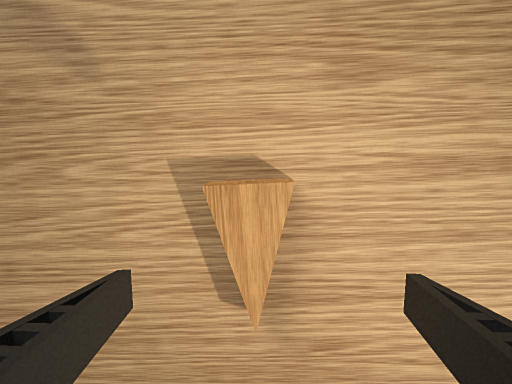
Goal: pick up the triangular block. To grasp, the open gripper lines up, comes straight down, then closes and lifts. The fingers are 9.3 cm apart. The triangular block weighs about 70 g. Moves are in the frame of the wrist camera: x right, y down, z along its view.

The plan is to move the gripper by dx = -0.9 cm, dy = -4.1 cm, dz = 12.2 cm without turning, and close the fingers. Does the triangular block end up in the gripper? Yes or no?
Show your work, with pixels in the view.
Open fingertips: (186, 182) and (311, 182)
Their height above the table: 1.9 cm
Way in: clear.
The fingers overlap it by 1.2 cm from their tips.
Width at the pads: 6.5 cm
Once gripped, the pads press on it head-on.
Weight: about 70 g
Center of mass: (251, 230), 3.7 cm horizontally from the middle of where it's gripped
The pads can hold that.
Answer: Yes
